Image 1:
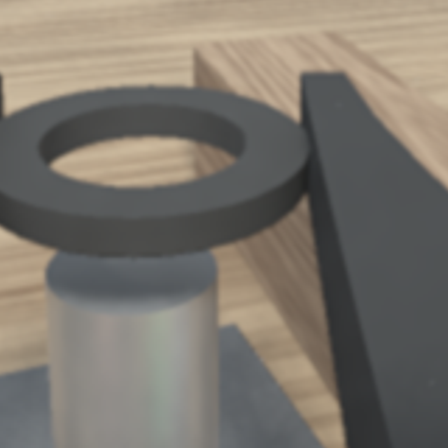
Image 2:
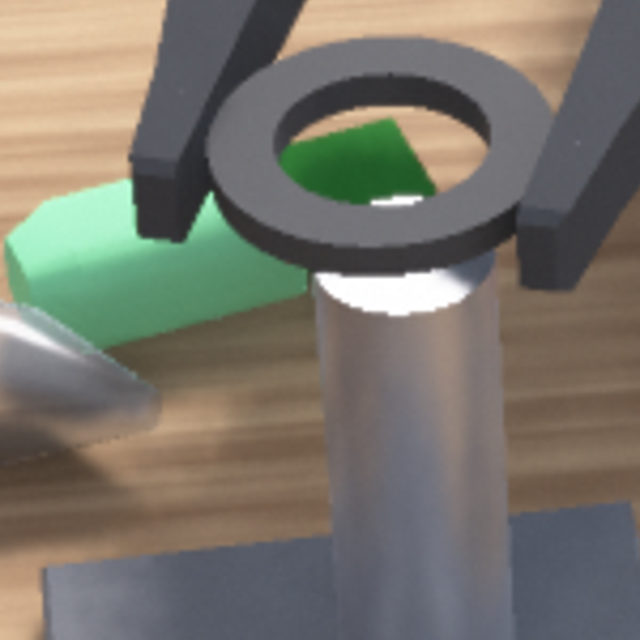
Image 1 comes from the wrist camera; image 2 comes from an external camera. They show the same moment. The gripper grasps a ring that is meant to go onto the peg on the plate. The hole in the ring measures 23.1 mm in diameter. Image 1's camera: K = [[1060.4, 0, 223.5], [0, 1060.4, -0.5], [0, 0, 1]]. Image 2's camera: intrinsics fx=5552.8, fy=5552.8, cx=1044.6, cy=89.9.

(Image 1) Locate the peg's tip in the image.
[131, 268]
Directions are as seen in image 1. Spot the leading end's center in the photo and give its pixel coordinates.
[143, 177]
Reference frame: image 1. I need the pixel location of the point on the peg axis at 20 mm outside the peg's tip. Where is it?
[127, 104]
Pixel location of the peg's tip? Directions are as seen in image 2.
[404, 254]
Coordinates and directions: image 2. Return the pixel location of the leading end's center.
[384, 171]
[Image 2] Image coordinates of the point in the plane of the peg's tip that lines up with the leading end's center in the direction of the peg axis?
[389, 253]
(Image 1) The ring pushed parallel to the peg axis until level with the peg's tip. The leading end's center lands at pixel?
[145, 267]
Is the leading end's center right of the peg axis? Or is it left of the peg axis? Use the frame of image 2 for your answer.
left
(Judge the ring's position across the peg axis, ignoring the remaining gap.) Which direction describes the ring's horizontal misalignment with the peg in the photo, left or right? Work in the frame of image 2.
Left
